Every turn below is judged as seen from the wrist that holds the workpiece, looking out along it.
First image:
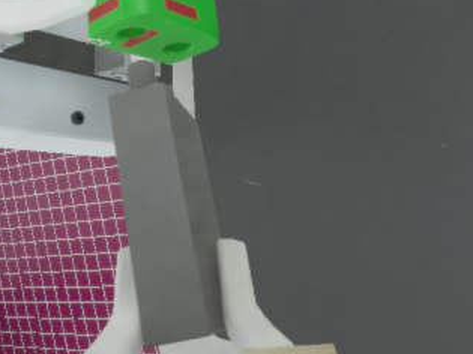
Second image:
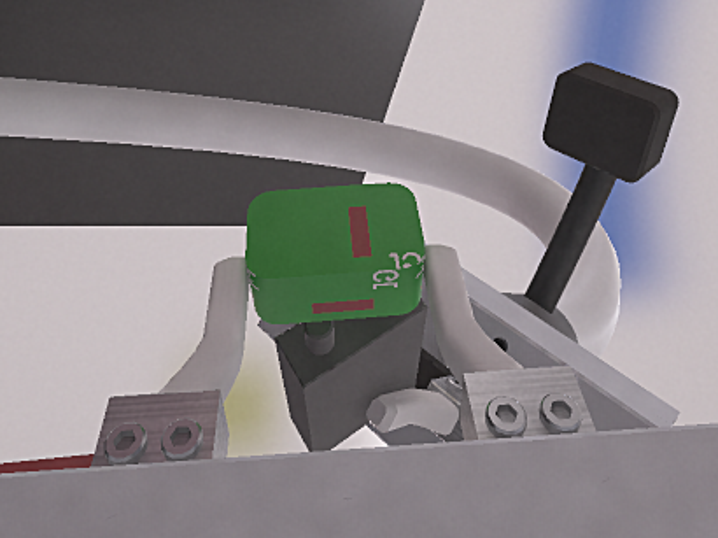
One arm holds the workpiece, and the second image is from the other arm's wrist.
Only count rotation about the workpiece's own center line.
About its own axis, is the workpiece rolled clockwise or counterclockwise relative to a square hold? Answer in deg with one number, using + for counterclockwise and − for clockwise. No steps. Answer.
14.4

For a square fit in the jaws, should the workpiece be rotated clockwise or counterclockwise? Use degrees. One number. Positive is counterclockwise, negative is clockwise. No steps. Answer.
-14.4
